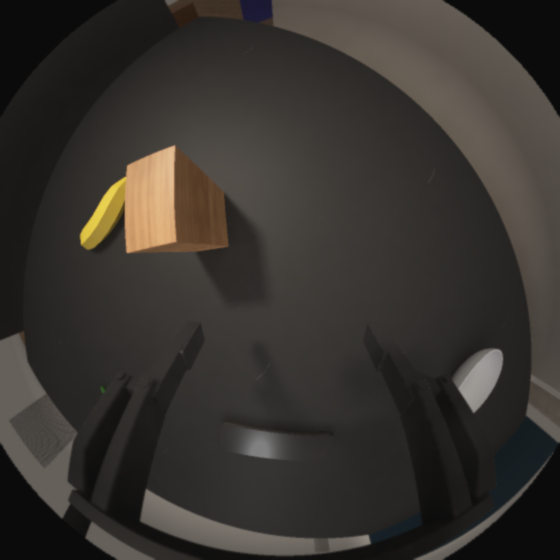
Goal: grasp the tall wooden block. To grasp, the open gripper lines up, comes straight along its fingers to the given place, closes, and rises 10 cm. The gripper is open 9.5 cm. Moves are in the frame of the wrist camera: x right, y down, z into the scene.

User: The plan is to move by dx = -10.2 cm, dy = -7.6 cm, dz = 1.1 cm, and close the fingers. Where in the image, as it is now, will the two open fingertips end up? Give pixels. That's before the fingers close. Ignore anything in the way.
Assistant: [106, 225] and [200, 209]

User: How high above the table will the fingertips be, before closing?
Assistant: 5.3 cm

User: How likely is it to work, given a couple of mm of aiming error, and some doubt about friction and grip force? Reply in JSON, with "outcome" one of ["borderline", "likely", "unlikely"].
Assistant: {"outcome": "unlikely"}

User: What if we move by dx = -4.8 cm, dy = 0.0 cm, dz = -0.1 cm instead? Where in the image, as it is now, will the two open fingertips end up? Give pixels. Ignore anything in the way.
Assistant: [139, 325] and [282, 335]

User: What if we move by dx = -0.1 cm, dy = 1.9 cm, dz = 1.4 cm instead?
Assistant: [211, 352] and [353, 353]

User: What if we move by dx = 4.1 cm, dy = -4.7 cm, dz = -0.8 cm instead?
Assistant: [272, 247] and [427, 253]

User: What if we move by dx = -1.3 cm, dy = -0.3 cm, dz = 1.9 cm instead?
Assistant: [196, 319] and [335, 322]

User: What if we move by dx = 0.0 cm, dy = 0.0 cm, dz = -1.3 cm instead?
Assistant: [194, 337] and [374, 337]

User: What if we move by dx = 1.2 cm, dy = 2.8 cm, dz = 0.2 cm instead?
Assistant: [226, 374] and [375, 371]

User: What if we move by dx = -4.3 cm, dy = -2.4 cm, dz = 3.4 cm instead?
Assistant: [169, 287] and [289, 289]

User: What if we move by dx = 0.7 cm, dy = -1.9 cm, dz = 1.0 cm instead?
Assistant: [218, 297] and [370, 297]
